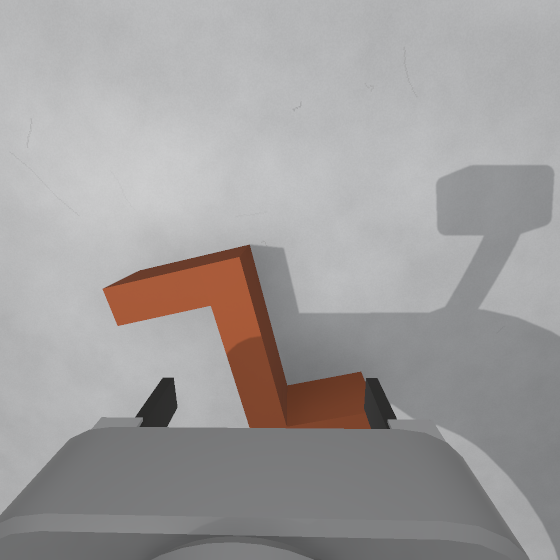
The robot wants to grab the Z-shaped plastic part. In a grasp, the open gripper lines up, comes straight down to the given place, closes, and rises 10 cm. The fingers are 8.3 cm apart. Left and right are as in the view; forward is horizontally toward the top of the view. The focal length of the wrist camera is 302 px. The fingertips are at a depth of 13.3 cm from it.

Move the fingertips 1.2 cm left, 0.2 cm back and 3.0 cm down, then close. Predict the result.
It's held firmly, and lifts cleanly.
